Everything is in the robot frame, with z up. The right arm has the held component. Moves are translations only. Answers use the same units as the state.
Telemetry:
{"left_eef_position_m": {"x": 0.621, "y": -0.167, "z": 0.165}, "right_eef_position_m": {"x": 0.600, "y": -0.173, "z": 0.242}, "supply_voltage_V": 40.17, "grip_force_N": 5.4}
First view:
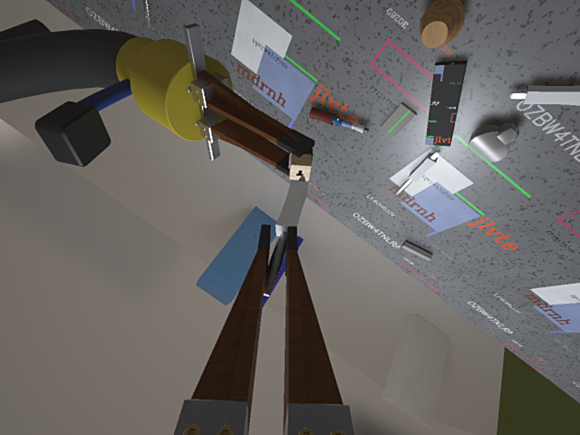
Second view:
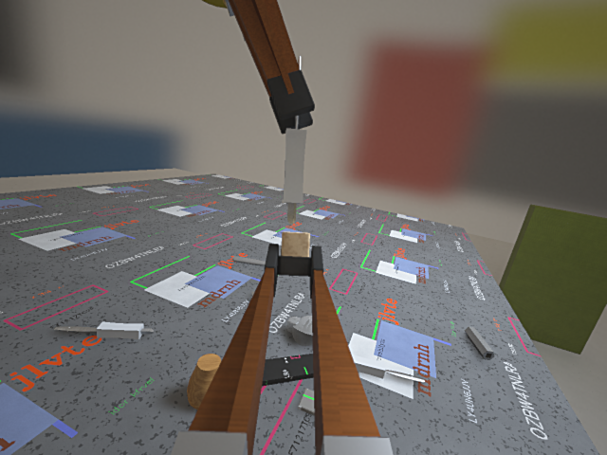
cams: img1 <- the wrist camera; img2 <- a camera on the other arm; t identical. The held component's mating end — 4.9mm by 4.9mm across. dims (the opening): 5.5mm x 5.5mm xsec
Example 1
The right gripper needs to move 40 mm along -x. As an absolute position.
{"x": 0.560, "y": -0.173, "z": 0.242}
